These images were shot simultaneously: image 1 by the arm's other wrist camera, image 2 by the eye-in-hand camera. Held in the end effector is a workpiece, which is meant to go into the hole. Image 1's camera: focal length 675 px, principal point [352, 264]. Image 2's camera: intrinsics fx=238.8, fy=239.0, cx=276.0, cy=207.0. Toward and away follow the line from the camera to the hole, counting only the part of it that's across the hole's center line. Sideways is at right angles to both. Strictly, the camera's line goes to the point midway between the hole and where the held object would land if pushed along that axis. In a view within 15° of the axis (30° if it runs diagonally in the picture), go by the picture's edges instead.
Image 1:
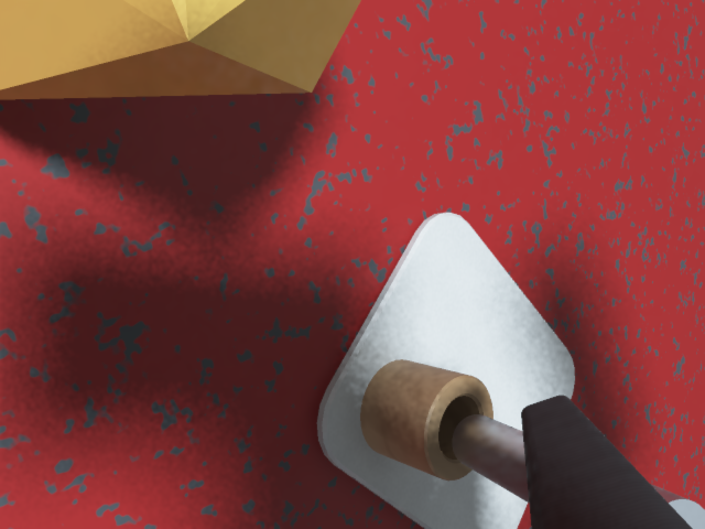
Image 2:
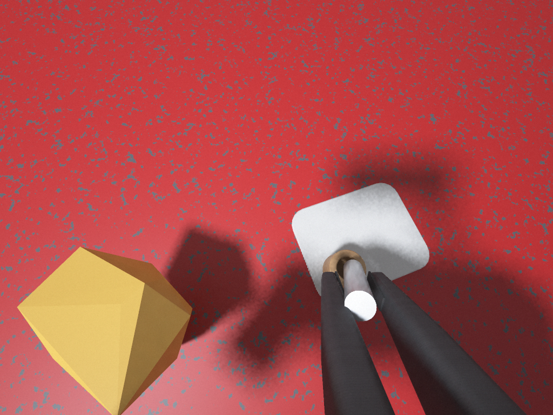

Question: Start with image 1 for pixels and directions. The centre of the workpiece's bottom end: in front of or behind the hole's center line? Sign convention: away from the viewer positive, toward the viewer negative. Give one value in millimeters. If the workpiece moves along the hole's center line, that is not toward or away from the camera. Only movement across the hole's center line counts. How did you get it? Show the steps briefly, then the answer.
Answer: Image 1: tip at [476, 440], hole at [461, 428]
Image 2: tip at [352, 268], hole at [348, 268]
Let g be the gap along the axis, d the offset away from image 1's camera, and s the offset downward in image 1
s ≈ 1.3 mm
In image 1 it looks 2.9 mm out along the axis: 0.8 g + 0.61 d = 2.9
In image 2 it looks 2.2 mm out along the axis: 0.32 g + 0.87 d + 0.37 s = 2.2
Solving: g = 2.9 mm, d = 0.9 mm
=> 0.9

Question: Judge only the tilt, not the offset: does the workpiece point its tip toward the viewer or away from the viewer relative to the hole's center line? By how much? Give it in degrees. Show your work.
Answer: If it were straight, the workpiece would be seen about 54° from end-on
It's seen about 30° from end-on
Its rear end leans 54 - 30 = 24° toward the viewer, so its tip points away from the viewer
=> 24° away
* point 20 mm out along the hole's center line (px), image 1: [561, 460]
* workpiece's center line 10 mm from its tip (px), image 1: [504, 455]
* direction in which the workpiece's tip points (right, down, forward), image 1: [-0.29, 0.02, 0.96]
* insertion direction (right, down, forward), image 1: [-0.65, -0.07, 0.75]
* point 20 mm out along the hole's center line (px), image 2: [362, 264]
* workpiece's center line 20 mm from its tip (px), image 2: [355, 280]
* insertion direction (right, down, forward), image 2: [-0.03, 0.31, 0.95]
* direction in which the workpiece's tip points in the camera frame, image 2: [0.26, 0.01, 0.96]
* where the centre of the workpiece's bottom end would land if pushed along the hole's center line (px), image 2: [350, 269]
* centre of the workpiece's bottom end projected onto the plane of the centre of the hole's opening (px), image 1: [462, 436]

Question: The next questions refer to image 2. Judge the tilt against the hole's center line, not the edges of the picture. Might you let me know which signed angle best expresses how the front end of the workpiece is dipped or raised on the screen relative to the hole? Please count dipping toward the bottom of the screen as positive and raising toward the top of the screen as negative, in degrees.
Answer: -13°

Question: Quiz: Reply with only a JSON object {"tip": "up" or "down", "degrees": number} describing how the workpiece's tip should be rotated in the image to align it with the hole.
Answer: {"tip": "down", "degrees": 13}
